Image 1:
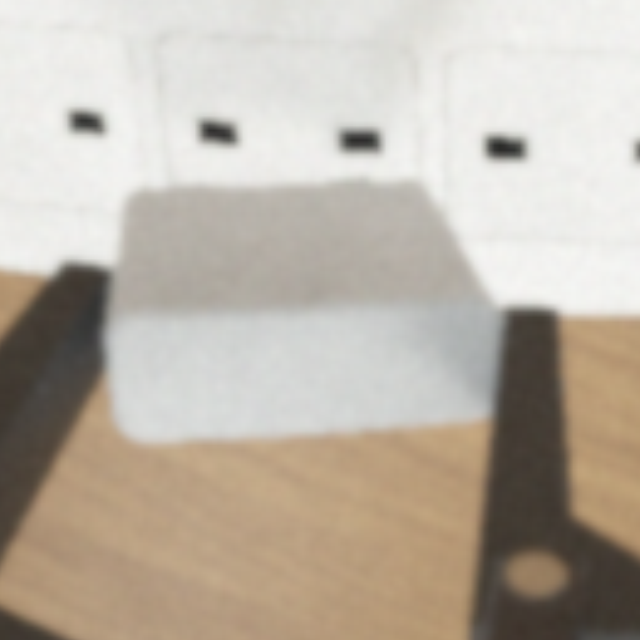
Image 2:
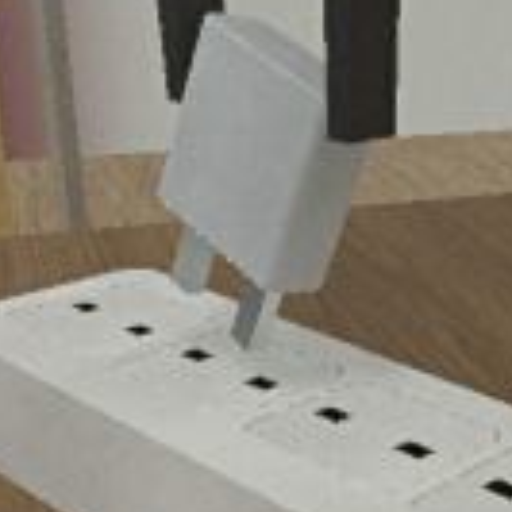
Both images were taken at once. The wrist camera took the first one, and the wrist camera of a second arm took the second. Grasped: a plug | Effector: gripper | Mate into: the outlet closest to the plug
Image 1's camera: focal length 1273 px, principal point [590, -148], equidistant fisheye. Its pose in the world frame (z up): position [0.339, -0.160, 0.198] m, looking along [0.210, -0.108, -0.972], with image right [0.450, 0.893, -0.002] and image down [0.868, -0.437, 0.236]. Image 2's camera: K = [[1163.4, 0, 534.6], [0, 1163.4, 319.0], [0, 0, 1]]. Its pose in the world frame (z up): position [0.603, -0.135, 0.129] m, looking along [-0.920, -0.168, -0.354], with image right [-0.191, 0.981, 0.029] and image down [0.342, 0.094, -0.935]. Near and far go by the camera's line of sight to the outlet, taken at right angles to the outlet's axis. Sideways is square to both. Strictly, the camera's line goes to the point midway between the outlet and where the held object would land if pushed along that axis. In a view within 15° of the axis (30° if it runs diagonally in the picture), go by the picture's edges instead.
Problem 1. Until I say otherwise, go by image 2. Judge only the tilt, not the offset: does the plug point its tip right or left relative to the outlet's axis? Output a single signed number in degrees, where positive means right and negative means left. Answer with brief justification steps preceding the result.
Tip at [215, 315]
50 mm back along its center line: [283, 90]
If it were straight, that would be at [197, 69]
The difference has a component of 83.4 px right
At about 5.45 px/mm, that's 83.4 / 5.45 = 15.3 mm
Its rear end leans asin(15.3 / 50) = 18° that way, so its tip points left
=> -18

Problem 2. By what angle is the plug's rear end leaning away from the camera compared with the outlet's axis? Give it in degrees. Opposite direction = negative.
-9

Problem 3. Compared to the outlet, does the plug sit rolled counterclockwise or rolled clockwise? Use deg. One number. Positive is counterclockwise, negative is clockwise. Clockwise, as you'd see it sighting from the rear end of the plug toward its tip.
-1

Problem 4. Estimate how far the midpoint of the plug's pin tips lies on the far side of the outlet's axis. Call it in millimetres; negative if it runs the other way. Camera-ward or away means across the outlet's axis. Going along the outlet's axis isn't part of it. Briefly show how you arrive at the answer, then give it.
Image 2: tip at [215, 315], outlet at [228, 369]
Image 1: tip at [269, 191], outlet at [288, 137]
Let g be the gap along the axis, d the offset away from image 2's camera, and s the offset to the right in image 2
s ≈ -2.0 mm
In image 2 it looks 11.1 mm out along the axis: 0.92 g + 0.39 d = 11.1
In image 1 it looks 1.0 mm across the axis (right is positive): -0.99 d + 0.15 s = 1.0
Solving: g = 12.6 mm, d = -1.3 mm
=> -1.3

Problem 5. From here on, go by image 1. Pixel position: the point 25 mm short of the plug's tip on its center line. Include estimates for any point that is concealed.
[283, 257]

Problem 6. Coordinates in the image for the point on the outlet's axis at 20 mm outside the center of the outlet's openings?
[256, 202]

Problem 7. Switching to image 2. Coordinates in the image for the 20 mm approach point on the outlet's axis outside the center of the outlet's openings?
[222, 278]

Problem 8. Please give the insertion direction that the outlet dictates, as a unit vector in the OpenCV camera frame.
[-0.03, 0.93, 0.35]

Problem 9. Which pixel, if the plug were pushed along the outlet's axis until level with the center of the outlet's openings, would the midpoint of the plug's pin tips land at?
[219, 372]

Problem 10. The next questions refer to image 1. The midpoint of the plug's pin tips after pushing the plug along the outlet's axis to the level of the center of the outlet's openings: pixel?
[288, 151]

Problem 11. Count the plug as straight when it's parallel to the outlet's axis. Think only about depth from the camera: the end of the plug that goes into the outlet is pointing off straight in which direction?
Away from the camera

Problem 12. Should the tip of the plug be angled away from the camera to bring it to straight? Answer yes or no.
no
